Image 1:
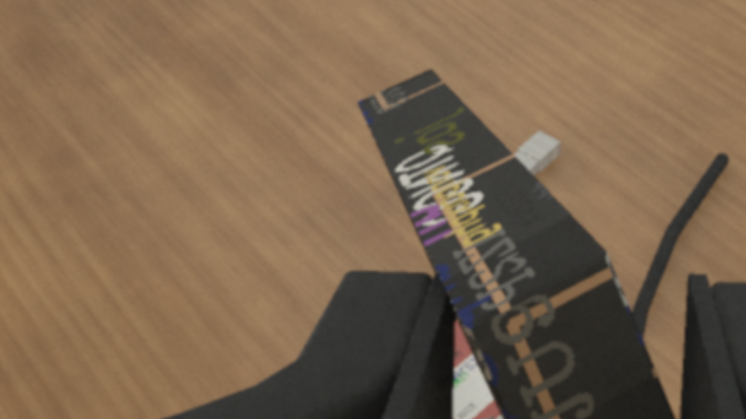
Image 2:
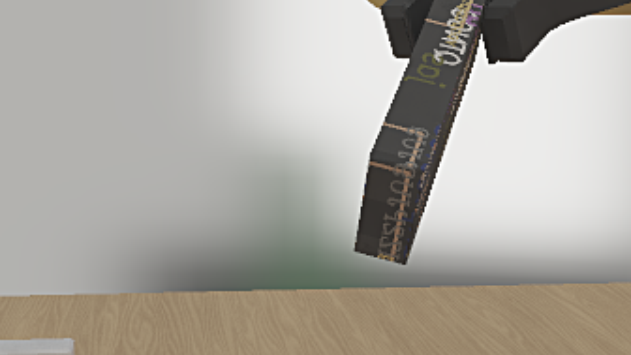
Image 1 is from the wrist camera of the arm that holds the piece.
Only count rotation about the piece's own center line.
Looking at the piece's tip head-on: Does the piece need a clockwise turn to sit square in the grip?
no
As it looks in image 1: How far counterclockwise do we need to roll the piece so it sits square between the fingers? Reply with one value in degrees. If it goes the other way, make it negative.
-25
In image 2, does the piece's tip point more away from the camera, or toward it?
toward
